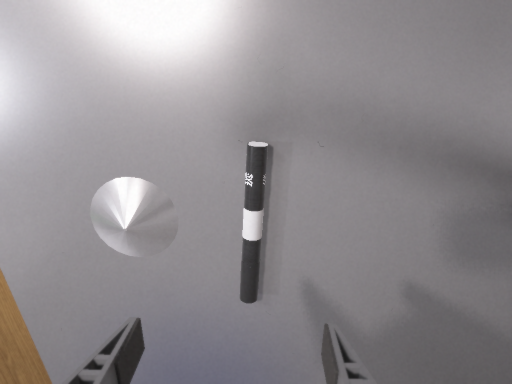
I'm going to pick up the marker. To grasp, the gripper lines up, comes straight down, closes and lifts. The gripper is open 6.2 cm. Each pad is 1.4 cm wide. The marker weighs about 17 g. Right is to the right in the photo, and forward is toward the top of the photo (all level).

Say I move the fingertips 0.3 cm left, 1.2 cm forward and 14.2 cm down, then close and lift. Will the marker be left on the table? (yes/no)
yes

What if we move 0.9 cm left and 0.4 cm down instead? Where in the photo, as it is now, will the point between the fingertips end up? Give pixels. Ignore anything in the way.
[207, 326]

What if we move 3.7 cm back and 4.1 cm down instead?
[242, 330]

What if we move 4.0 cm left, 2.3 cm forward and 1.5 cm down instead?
[124, 253]

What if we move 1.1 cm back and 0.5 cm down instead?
[234, 347]
